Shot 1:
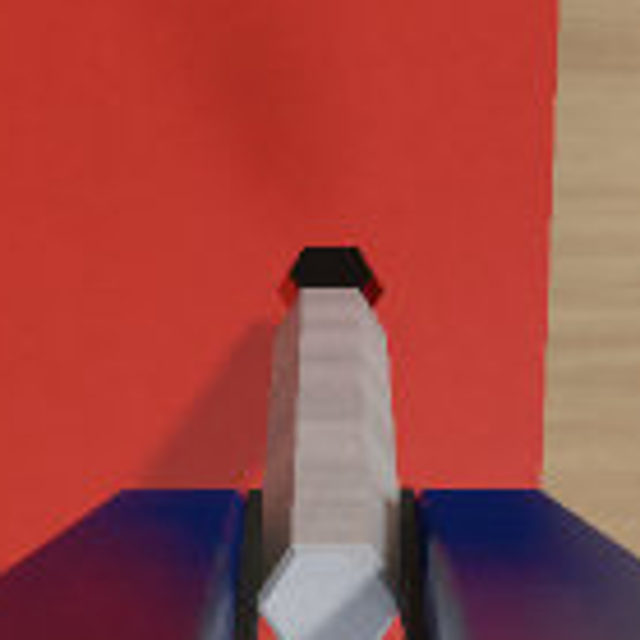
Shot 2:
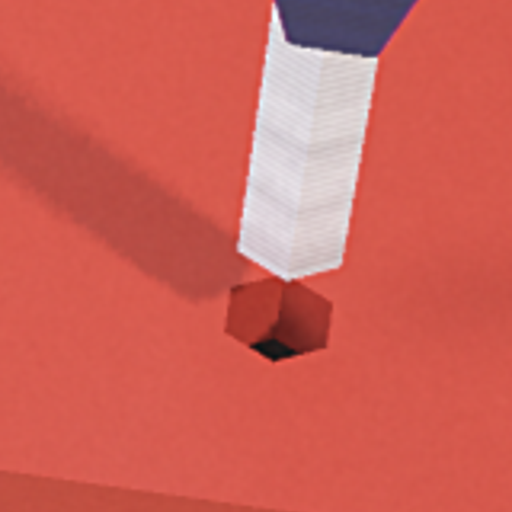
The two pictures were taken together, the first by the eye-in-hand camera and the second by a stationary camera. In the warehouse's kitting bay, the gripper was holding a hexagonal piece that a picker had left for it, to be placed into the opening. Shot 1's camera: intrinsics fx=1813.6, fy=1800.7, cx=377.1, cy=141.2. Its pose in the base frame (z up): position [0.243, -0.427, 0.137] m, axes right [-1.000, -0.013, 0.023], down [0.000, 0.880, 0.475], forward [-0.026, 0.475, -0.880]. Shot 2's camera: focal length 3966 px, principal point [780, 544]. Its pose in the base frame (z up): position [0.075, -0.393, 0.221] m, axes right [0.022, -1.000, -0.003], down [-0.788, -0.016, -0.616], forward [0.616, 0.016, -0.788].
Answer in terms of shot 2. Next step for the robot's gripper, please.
It's lined up and straight, so guide it straight in.
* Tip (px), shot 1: [330, 331]
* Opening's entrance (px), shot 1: [330, 290]
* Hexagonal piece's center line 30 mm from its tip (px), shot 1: [330, 555]
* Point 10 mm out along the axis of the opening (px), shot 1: [330, 345]
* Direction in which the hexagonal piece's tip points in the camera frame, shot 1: [-0.02, -0.29, 0.96]
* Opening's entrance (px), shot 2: [279, 317]
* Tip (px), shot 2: [291, 240]
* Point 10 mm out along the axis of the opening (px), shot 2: [295, 214]
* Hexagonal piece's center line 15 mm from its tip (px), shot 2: [318, 75]
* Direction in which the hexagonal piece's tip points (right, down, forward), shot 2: [-0.20, 0.60, 0.77]
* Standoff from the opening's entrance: 8 mm
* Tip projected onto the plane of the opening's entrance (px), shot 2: [279, 317]
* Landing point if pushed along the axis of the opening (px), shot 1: [330, 290]
